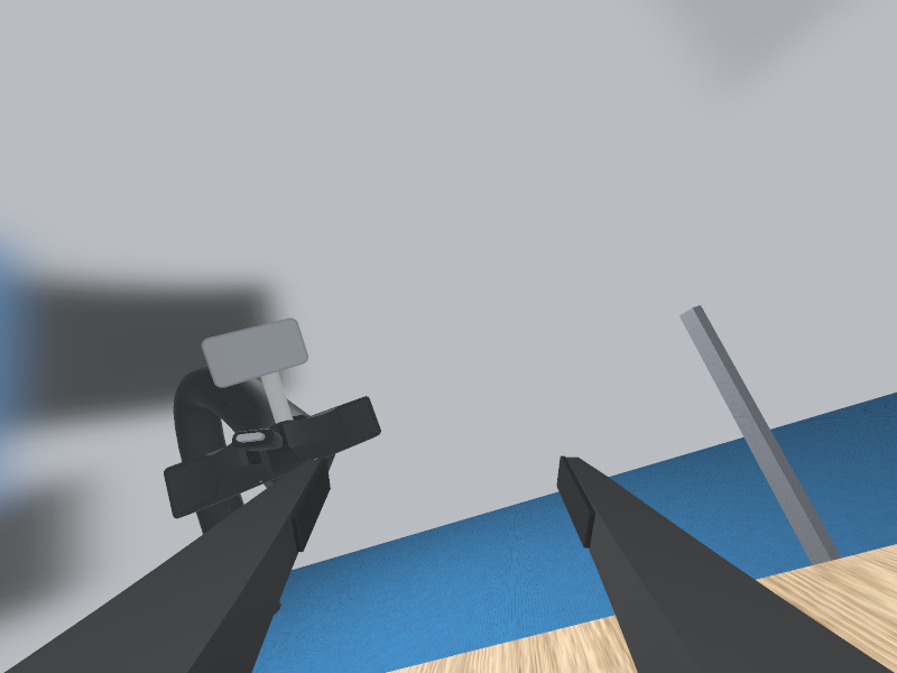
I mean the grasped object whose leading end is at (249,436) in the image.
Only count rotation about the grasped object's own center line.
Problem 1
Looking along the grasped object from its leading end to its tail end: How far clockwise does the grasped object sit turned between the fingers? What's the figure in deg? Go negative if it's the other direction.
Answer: 15.6

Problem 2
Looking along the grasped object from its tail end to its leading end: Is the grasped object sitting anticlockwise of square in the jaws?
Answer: yes
